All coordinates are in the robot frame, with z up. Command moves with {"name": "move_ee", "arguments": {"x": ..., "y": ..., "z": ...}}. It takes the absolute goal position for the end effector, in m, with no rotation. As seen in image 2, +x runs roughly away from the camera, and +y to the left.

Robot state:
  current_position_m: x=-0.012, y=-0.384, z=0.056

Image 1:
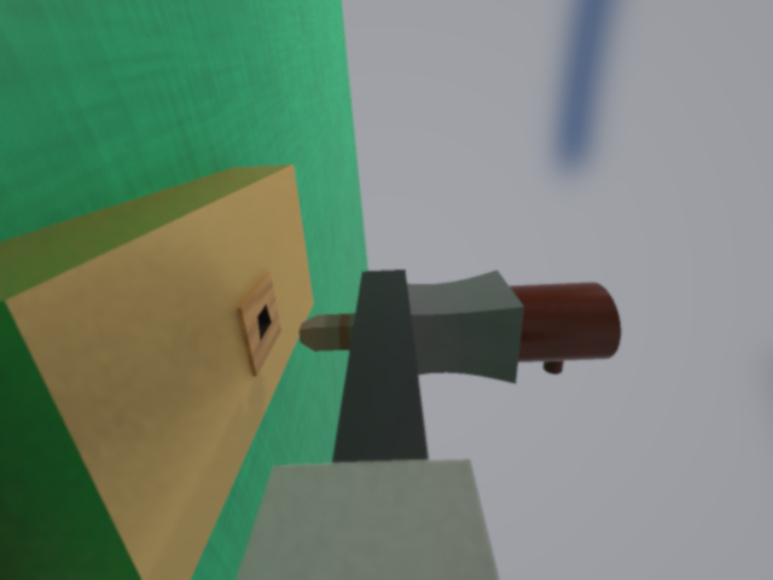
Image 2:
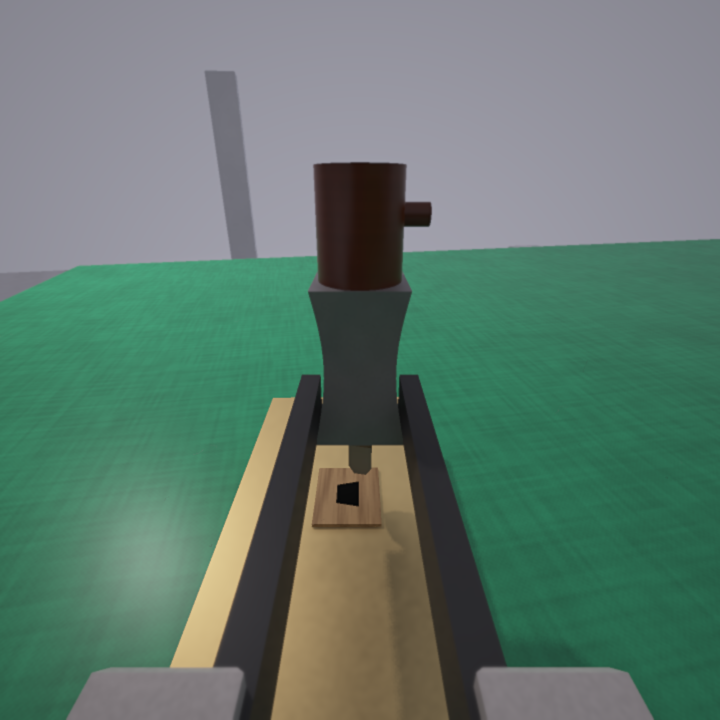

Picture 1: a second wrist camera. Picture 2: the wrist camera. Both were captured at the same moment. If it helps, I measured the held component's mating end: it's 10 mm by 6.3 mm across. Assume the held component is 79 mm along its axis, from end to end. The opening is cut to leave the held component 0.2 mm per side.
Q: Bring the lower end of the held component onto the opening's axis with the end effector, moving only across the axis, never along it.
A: {"name": "move_ee", "arguments": {"x": -0.012, "y": -0.380, "z": 0.056}}
